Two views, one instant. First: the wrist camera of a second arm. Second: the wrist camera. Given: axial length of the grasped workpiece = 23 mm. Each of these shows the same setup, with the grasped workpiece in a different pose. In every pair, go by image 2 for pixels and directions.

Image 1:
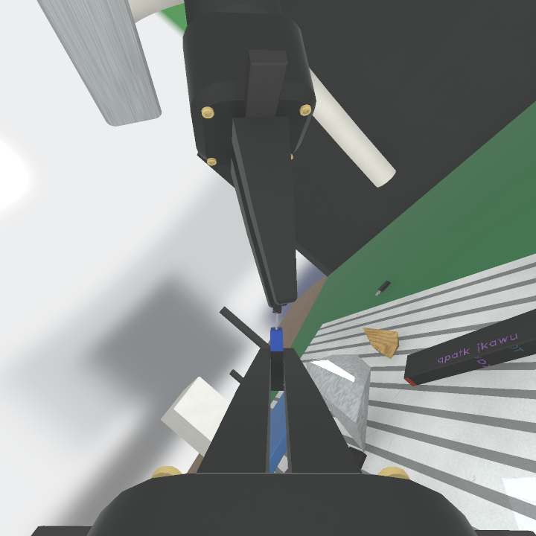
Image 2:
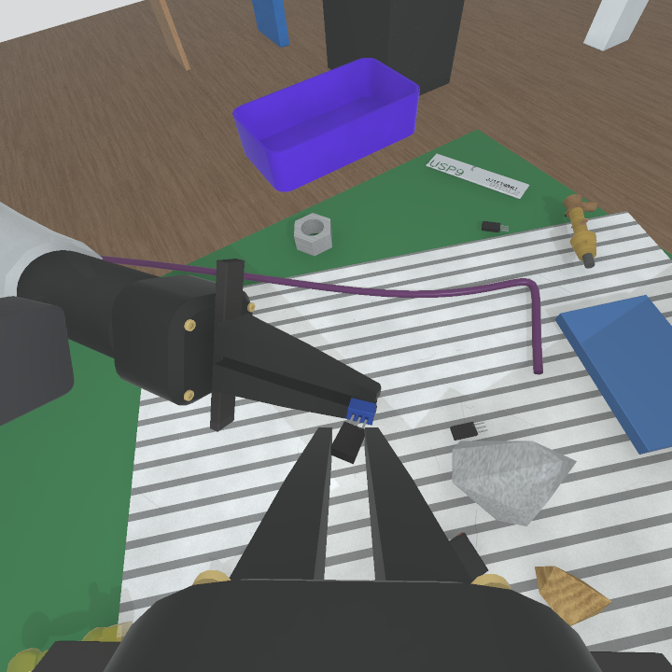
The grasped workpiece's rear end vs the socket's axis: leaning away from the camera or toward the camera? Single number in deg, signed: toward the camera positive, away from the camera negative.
-4
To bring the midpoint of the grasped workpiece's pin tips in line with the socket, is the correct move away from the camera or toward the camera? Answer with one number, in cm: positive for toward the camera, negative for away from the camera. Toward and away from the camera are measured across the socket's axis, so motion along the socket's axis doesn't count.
0.01
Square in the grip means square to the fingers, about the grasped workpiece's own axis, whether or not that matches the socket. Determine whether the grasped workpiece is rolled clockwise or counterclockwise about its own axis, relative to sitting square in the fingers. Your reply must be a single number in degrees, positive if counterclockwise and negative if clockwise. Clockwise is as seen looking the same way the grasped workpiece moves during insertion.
-14
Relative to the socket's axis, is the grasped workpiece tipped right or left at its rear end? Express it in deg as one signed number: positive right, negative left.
-7
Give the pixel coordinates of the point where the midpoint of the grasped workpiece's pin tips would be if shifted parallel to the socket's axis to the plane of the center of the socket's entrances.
[360, 417]
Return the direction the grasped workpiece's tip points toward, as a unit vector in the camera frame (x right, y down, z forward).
[0.32, -0.33, 0.89]

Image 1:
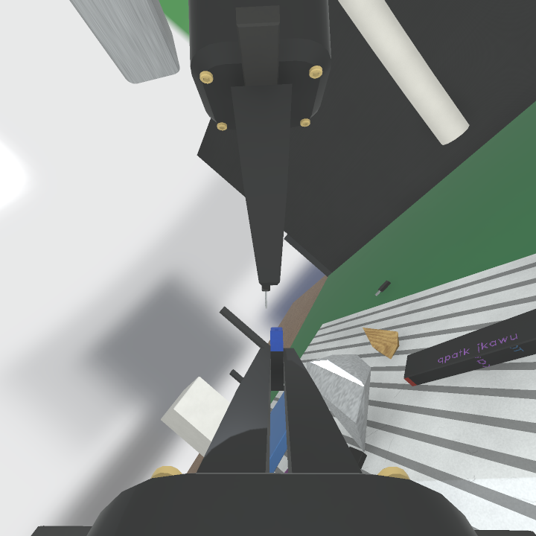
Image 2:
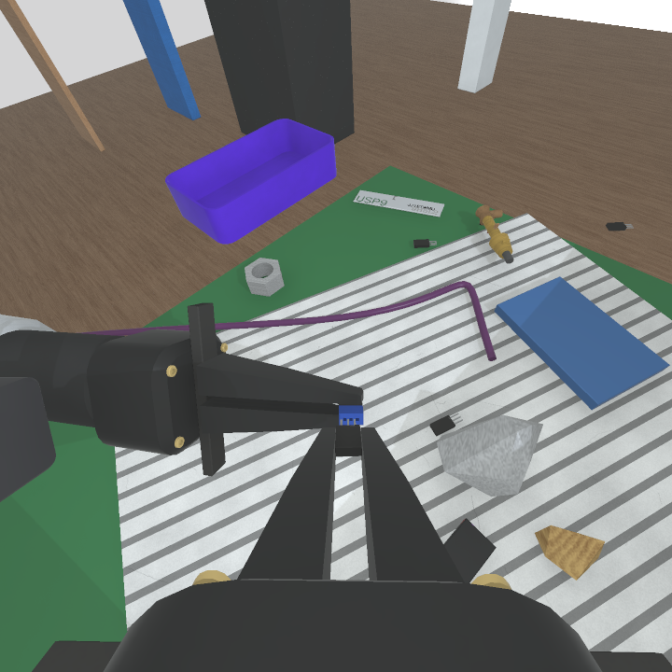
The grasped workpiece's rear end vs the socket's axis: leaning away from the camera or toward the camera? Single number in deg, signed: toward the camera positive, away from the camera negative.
0
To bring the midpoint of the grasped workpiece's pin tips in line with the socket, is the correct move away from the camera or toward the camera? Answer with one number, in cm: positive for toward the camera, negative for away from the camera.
-0.43
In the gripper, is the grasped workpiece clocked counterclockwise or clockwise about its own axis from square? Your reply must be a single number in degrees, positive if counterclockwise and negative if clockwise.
2
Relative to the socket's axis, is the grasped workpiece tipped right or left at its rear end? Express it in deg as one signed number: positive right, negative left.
0
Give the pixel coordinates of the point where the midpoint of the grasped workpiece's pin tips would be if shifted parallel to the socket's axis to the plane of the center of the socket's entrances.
[347, 410]
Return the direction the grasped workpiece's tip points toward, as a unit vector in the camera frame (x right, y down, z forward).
[0.02, -0.22, 0.98]

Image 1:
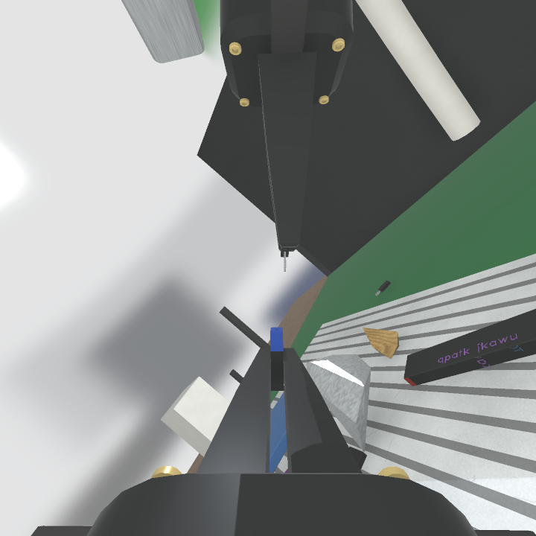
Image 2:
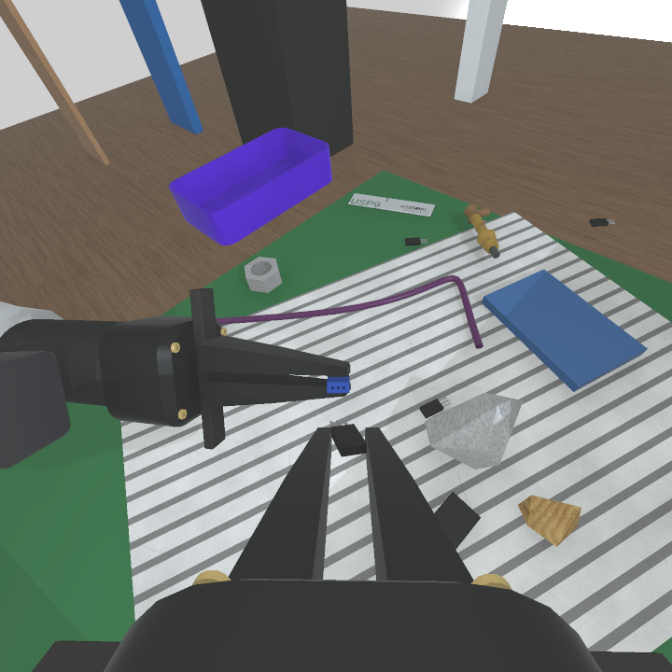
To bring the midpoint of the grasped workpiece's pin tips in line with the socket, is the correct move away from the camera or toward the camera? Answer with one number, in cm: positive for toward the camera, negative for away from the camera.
0.41
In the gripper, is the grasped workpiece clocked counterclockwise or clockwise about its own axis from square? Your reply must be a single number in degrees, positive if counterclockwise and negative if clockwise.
0
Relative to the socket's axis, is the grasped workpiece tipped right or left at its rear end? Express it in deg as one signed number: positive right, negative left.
16
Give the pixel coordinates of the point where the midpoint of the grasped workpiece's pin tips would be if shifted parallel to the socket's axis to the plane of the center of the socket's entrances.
[338, 396]
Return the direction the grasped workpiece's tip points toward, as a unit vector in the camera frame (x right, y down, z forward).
[-0.24, -0.19, 0.95]

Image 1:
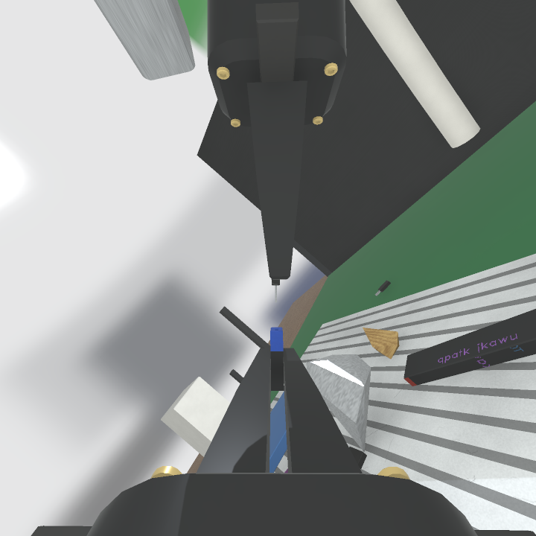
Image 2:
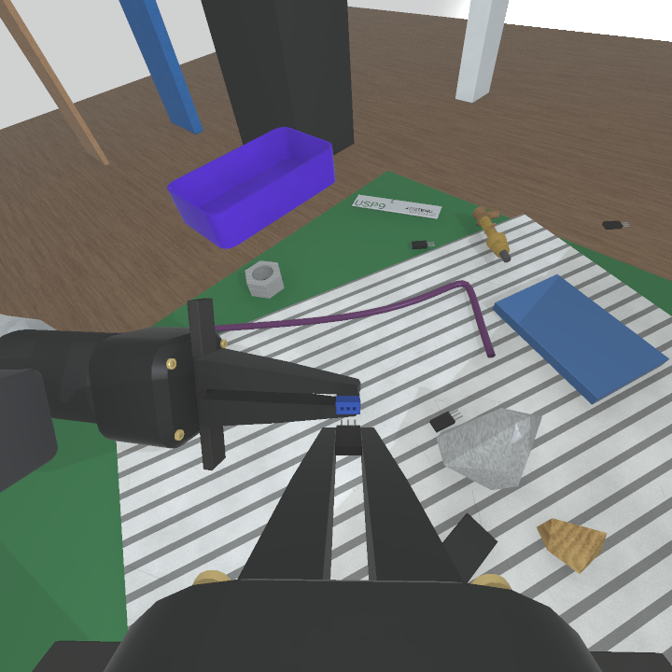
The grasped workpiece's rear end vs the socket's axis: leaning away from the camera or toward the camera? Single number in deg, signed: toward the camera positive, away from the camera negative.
0
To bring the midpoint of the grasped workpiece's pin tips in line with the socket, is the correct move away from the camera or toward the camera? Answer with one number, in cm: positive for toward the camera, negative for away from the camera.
0.00
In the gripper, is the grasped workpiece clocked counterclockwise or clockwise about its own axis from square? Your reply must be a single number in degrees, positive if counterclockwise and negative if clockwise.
0
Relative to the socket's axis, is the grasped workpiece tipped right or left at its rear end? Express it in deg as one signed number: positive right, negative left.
0
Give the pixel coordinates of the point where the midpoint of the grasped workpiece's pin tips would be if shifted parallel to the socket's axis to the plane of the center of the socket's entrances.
[348, 408]
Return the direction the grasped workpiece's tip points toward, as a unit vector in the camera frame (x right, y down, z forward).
[0.03, -0.20, 0.98]

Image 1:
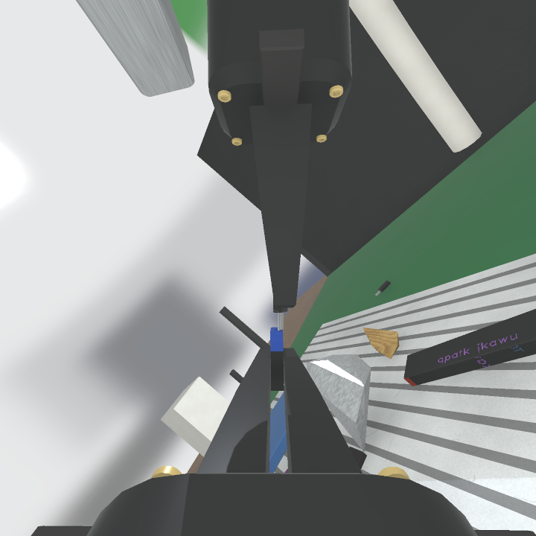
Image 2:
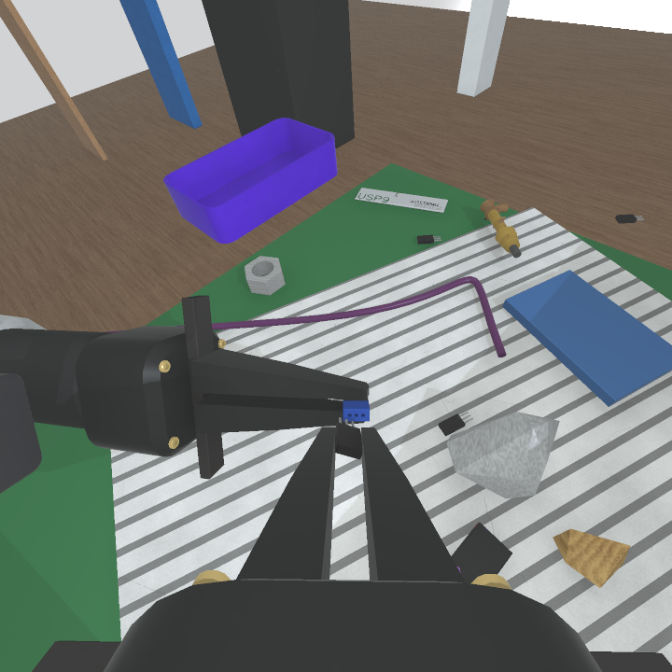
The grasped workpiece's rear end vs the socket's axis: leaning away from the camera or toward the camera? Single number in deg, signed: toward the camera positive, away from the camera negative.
-1
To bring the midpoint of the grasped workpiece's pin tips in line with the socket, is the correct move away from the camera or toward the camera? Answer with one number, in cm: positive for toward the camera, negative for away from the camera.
0.16
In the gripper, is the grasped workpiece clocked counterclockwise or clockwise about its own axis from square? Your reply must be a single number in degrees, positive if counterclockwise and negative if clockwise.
-19
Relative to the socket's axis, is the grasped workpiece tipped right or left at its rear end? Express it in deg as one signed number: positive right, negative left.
3
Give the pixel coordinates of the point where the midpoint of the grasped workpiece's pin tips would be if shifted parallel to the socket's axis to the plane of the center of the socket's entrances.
[346, 419]
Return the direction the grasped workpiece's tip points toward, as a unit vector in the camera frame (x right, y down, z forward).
[-0.02, -0.22, 0.97]
